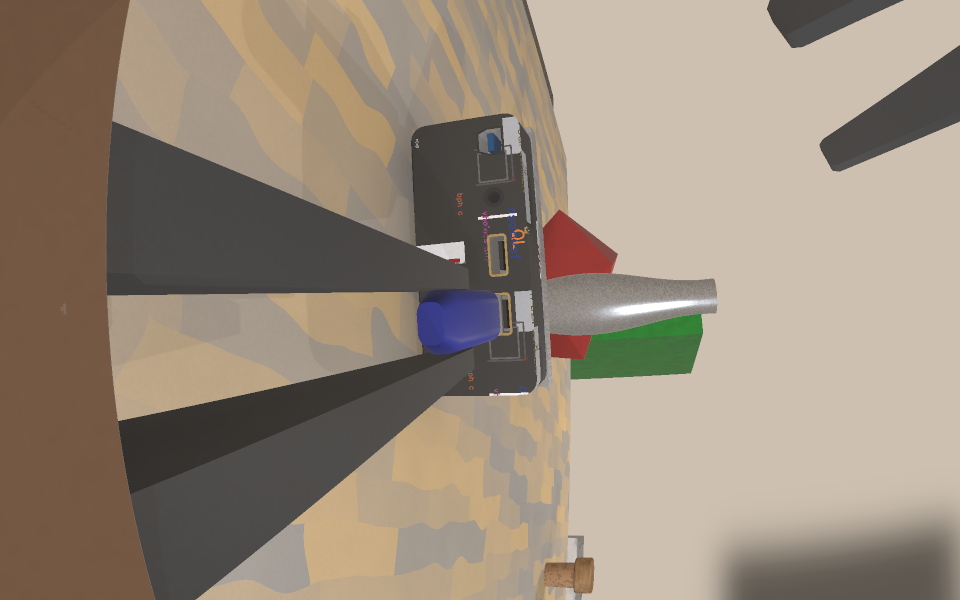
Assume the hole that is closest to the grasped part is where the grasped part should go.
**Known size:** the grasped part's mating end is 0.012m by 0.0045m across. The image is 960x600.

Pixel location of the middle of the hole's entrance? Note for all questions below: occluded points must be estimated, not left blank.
(501, 314)
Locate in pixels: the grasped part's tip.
(494, 314)
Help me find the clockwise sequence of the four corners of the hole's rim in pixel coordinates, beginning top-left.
(492, 295), (507, 294), (510, 332), (495, 333)
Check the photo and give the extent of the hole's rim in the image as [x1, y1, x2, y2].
[492, 294, 510, 333]
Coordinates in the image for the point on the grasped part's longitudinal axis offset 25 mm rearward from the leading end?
(470, 317)
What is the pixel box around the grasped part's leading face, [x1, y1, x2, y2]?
[486, 294, 502, 333]
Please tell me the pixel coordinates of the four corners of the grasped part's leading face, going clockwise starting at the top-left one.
(486, 295), (500, 294), (502, 333), (488, 333)
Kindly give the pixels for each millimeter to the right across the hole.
2.9
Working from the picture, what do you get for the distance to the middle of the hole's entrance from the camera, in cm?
18.0 cm
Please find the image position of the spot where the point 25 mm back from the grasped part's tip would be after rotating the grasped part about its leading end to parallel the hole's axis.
(470, 317)
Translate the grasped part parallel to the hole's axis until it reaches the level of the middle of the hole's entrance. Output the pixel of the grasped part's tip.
(503, 312)
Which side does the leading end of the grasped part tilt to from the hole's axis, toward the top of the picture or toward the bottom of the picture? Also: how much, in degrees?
0°
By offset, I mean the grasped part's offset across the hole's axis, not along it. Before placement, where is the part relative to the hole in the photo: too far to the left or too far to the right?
It's too far to the right.
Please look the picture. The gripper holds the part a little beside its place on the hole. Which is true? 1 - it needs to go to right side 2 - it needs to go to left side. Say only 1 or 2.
2
